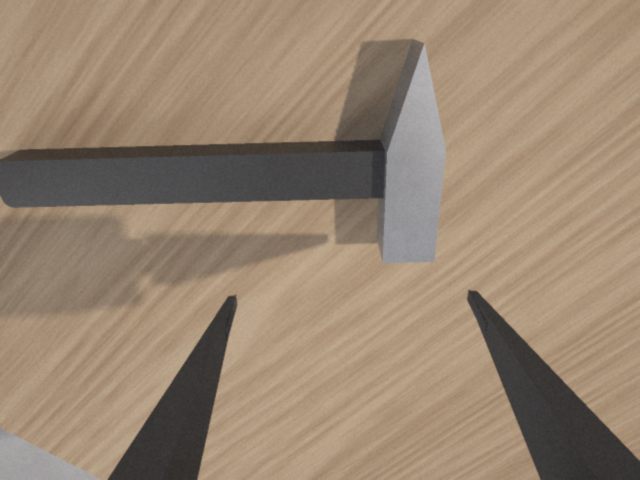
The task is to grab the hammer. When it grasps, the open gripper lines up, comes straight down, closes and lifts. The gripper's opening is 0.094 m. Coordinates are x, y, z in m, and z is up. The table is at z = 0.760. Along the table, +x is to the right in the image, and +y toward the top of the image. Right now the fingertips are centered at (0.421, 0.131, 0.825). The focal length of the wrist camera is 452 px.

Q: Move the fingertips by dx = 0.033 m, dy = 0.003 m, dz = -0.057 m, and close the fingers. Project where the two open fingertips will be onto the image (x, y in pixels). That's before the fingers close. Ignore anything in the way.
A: (318, 231) and (501, 227)

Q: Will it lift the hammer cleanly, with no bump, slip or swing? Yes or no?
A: Yes

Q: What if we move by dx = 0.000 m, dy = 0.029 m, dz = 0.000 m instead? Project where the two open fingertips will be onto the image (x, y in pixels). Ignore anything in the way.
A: (230, 236) and (479, 230)

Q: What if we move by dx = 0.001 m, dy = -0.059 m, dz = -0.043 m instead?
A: (259, 341) and (429, 337)

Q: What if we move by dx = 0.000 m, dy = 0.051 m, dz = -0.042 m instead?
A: (243, 148) and (457, 143)

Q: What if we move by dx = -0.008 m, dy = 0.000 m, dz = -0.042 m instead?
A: (233, 249) and (425, 245)

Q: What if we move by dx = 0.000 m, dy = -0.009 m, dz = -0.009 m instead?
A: (242, 304) and (458, 300)

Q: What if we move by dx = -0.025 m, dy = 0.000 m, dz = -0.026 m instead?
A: (193, 266) and (397, 262)
